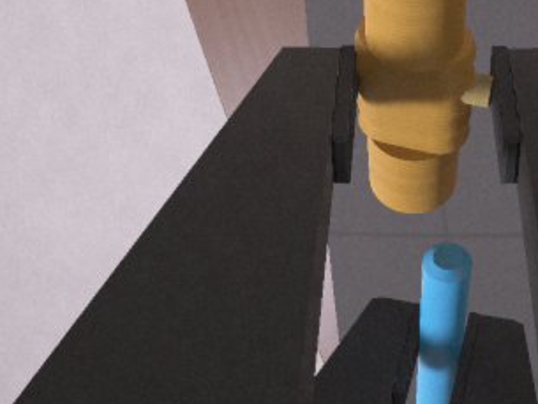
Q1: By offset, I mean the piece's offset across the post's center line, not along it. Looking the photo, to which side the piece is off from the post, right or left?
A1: Left

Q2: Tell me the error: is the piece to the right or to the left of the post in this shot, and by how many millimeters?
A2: To the left, 5.4 millimeters

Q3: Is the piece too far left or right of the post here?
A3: left

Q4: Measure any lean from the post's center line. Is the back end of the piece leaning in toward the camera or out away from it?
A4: toward

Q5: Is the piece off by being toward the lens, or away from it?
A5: Away from the lens, 8.7 mm.
